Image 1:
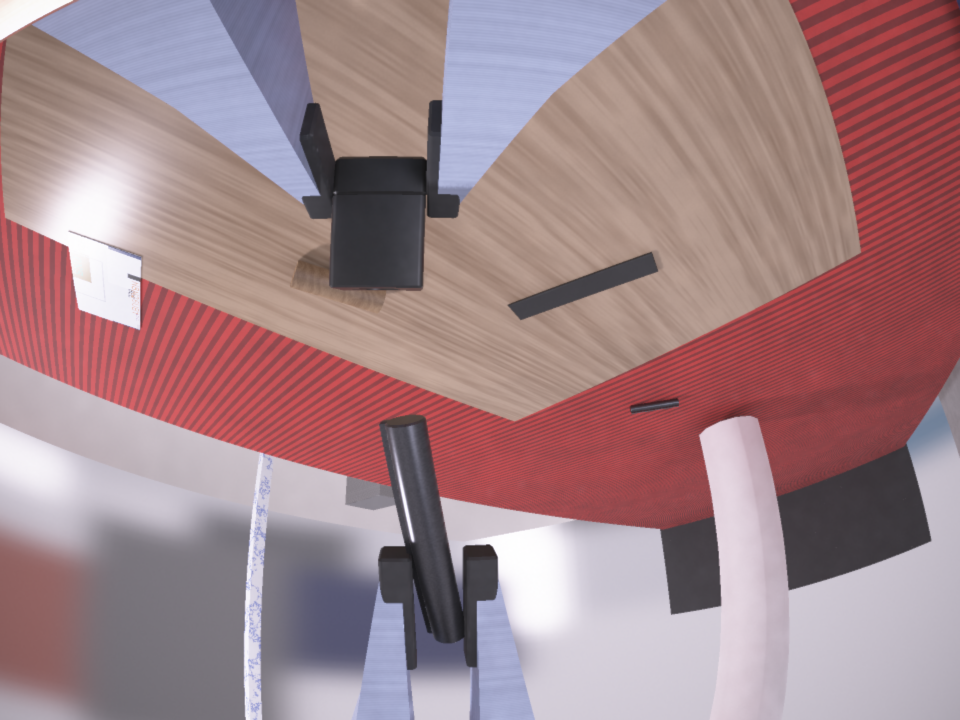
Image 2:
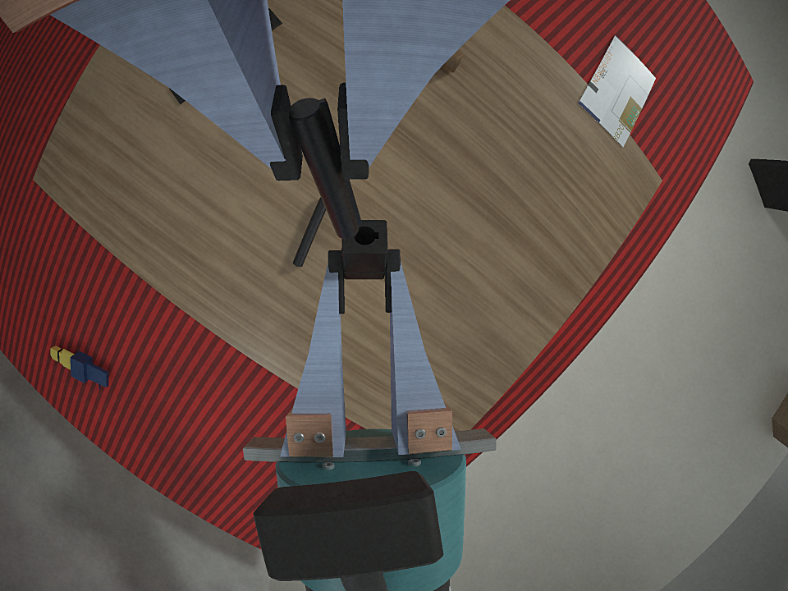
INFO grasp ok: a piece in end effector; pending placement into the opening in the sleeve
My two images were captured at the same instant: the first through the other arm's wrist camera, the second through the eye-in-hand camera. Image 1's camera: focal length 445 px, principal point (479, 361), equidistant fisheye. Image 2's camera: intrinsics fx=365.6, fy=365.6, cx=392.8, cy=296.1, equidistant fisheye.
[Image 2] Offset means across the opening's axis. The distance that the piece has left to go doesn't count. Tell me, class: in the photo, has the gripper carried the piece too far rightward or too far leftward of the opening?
It has carried it too far leftward.
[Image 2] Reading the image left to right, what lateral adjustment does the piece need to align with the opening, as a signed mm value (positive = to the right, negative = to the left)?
+5.8 mm
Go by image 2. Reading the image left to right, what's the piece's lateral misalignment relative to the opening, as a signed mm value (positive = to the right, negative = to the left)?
-5.8 mm
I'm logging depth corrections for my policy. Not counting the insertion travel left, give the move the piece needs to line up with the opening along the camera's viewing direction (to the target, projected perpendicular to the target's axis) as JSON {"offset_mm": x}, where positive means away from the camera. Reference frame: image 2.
{"offset_mm": 11.2}
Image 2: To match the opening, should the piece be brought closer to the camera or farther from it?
Farther
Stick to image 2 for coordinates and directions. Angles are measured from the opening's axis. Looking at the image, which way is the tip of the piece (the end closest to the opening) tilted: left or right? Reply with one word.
right
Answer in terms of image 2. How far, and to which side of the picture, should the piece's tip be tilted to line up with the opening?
9° to the left
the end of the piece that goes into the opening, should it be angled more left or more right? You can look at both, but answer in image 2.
left
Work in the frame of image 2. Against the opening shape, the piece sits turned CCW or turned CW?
CCW
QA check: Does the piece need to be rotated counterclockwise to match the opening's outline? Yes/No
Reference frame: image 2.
No
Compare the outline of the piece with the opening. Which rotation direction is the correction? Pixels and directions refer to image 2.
Clockwise
